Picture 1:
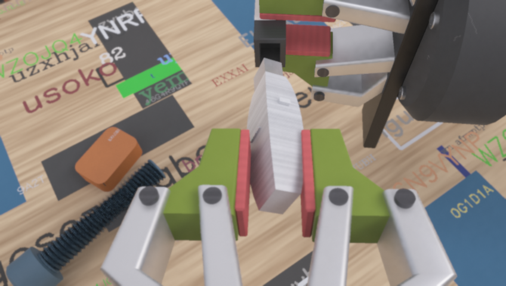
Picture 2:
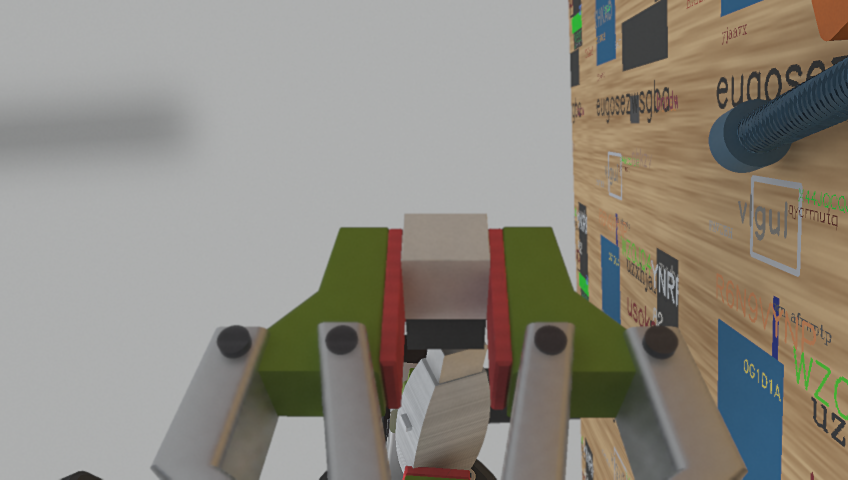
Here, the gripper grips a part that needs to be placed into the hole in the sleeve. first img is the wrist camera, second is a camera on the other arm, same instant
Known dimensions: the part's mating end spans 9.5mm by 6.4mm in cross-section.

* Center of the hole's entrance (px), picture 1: (270, 54)
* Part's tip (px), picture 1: (267, 69)
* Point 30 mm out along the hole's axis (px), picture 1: (268, 126)
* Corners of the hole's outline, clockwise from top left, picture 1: (259, 43), (280, 43), (280, 64), (260, 64)
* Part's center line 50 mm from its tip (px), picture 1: (278, 195)
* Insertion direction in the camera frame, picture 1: [0.03, -0.85, 0.53]
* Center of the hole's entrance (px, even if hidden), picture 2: (445, 326)
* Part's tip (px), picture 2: (459, 338)
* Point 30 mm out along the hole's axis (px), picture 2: (445, 411)
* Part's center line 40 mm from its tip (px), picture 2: (435, 452)
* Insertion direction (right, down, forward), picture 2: [-0.02, -0.71, -0.70]
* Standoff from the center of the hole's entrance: 4.8 mm
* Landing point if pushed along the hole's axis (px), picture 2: (459, 323)
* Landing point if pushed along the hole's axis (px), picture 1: (267, 59)

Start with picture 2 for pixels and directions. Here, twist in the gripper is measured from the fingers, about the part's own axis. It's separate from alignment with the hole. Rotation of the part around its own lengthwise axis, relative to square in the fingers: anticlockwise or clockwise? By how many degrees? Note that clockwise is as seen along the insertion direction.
Clockwise, 24°

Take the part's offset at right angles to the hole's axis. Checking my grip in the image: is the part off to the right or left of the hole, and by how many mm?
Right, 2.6 mm

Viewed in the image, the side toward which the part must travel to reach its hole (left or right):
Left

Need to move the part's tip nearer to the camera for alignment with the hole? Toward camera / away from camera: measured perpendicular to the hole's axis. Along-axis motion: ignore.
Yes

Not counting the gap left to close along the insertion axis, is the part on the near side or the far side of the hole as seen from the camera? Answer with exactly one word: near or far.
far

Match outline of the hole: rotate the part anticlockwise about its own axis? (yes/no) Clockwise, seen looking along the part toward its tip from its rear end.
Yes

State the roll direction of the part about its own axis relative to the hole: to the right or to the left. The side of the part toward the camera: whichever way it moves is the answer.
Right

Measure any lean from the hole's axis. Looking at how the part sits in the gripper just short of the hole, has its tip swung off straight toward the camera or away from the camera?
Its tip has swung 5° away from the camera.

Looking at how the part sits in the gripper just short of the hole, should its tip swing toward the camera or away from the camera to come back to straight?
Its tip should swing 5° toward the camera.
